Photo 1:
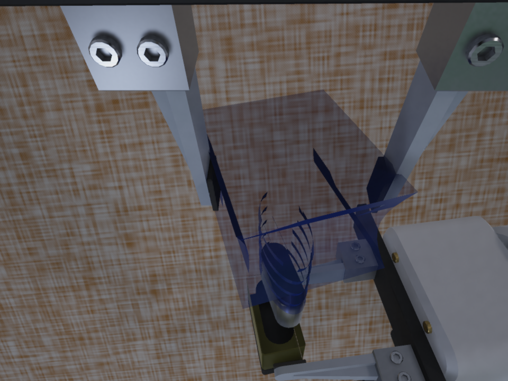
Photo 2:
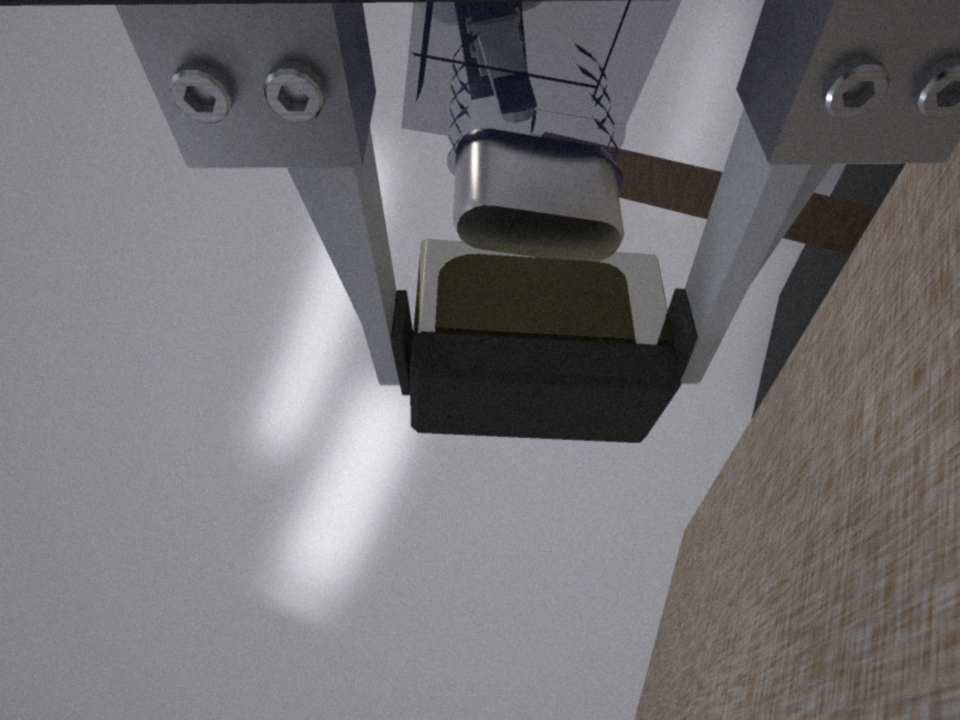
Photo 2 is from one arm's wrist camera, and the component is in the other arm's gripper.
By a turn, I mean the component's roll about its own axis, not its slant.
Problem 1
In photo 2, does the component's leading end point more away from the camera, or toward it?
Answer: Toward
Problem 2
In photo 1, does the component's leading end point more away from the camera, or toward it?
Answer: Away
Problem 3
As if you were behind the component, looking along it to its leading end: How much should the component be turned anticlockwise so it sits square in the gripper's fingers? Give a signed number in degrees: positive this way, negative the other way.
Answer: -19
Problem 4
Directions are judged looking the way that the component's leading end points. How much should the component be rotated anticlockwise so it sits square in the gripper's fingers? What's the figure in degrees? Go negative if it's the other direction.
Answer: -19
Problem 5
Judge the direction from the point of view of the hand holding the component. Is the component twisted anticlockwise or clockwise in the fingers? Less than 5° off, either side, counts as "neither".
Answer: Anticlockwise
